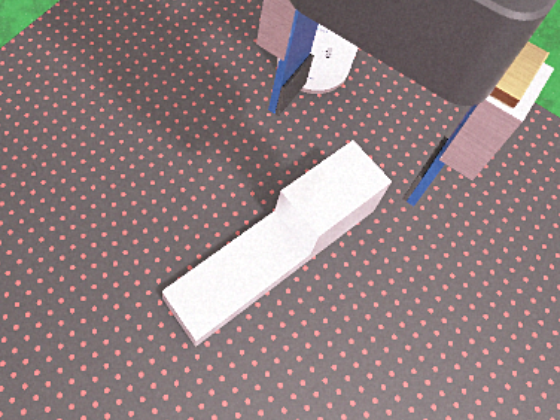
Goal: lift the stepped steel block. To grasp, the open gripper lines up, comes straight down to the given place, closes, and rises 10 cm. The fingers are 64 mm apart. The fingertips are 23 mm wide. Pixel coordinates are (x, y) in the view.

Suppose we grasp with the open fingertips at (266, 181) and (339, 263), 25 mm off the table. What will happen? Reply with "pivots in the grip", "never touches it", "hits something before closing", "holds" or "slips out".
holds
